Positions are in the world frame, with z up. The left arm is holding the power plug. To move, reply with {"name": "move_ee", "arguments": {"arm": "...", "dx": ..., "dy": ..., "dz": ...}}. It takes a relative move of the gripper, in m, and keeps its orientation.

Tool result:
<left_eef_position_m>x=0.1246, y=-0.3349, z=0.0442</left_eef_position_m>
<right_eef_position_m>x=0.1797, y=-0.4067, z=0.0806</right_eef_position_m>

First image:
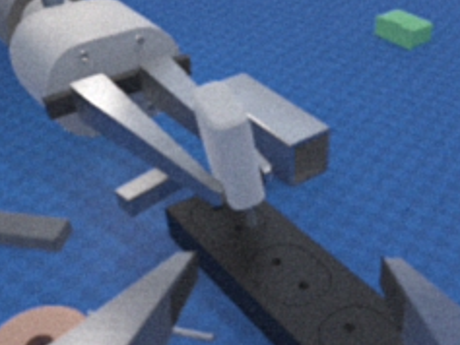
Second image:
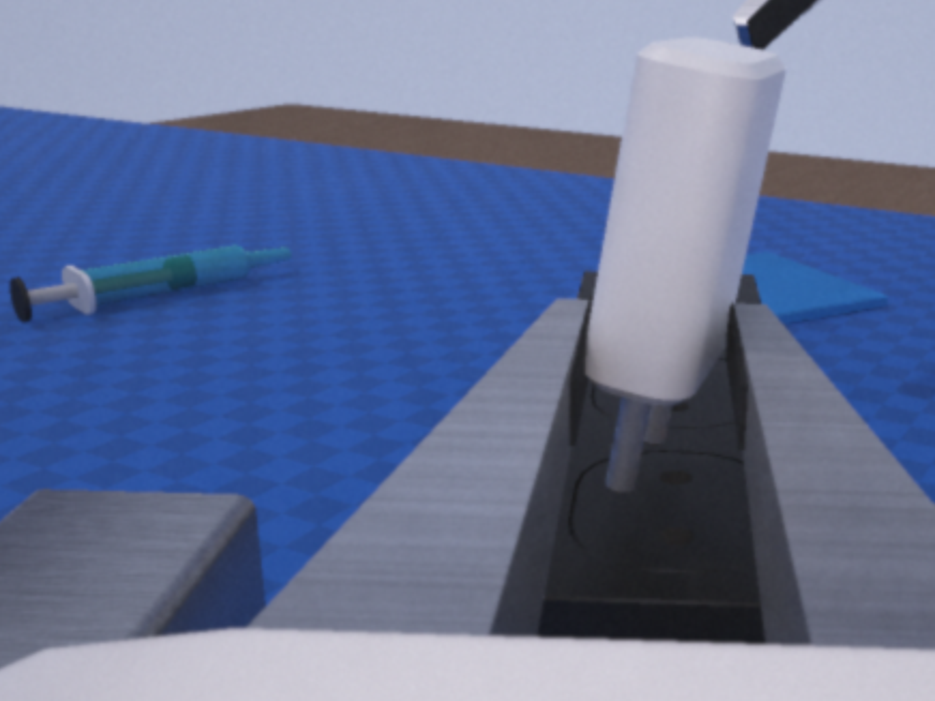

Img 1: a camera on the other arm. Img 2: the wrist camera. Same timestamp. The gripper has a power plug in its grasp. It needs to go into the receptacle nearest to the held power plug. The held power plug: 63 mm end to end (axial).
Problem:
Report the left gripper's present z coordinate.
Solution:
0.0442 m
